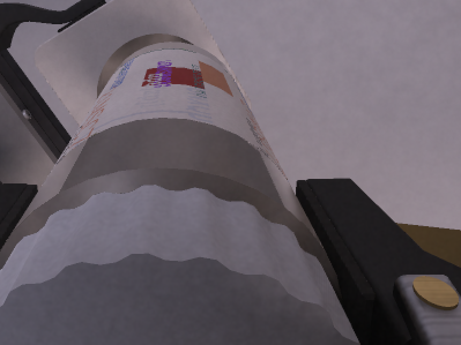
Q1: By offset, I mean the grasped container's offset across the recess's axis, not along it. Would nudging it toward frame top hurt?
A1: Yes
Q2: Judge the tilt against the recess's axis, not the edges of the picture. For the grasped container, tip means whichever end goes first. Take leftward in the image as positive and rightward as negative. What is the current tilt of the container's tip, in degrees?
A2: -8°
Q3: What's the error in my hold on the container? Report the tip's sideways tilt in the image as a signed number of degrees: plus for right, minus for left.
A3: 8°
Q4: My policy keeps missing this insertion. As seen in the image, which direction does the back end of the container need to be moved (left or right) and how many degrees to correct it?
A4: Right, 8 degrees
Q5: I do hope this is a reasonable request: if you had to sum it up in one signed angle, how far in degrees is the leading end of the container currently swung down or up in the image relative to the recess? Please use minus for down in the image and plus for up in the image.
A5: +5°
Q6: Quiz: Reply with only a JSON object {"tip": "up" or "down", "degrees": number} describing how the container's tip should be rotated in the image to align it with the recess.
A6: {"tip": "down", "degrees": 5}
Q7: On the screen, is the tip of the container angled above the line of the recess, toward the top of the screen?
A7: Yes
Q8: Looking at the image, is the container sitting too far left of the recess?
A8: No
